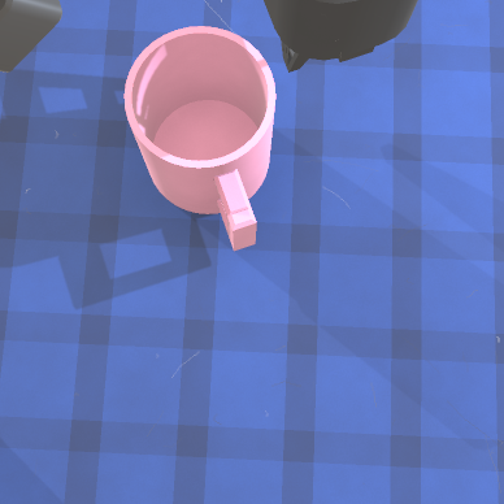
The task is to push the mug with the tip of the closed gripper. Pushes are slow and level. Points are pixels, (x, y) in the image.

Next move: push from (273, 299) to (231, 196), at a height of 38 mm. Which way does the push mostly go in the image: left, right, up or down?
up

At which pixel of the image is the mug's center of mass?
(209, 142)

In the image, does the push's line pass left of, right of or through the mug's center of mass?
Through it

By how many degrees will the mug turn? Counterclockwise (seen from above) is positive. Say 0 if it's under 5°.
0
